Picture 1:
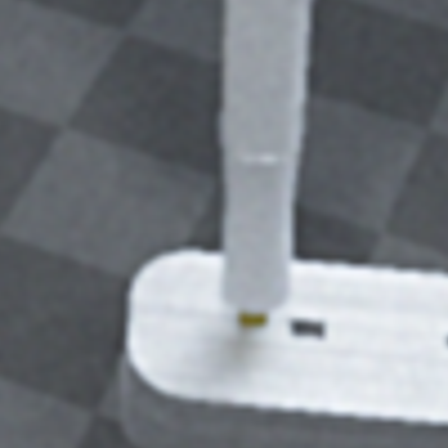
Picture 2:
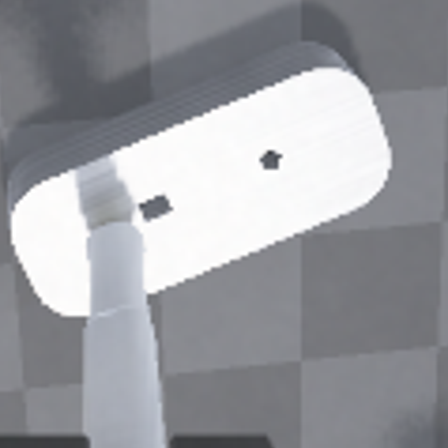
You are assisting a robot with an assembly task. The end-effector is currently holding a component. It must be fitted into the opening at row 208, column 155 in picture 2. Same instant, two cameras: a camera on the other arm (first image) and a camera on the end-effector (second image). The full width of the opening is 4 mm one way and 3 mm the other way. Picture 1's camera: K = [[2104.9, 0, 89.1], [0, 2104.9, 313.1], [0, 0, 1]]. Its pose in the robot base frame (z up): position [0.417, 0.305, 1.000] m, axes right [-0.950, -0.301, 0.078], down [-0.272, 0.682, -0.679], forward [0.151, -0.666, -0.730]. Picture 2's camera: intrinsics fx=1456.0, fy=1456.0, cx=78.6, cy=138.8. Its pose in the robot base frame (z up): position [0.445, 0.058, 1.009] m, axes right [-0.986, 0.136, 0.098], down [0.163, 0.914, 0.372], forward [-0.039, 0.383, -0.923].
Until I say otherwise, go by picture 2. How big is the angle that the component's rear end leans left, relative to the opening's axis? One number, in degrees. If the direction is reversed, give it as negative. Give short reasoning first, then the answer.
Tip at (114, 229)
30 mm back along its center line: (120, 347)
If it were straight, that would be at (145, 339)
The difference has a component of 26.4 px left
At about 8.55 px/mm, that's 26.4 / 8.55 = 3.1 mm
Its rear end leans asin(3.1 / 30) = 6° that way, so its tip points right
Final answer: 6
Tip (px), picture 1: (253, 321)
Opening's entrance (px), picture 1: (308, 327)
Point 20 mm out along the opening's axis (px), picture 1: (337, 197)
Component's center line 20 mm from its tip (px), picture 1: (259, 188)
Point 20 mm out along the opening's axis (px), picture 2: (179, 275)
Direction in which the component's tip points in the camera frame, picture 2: [0.00, -0.40, 0.92]
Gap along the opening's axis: 0.5 mm
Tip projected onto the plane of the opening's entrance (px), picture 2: (114, 227)
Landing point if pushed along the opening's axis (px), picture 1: (252, 324)

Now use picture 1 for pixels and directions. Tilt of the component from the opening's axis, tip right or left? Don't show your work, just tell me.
Right
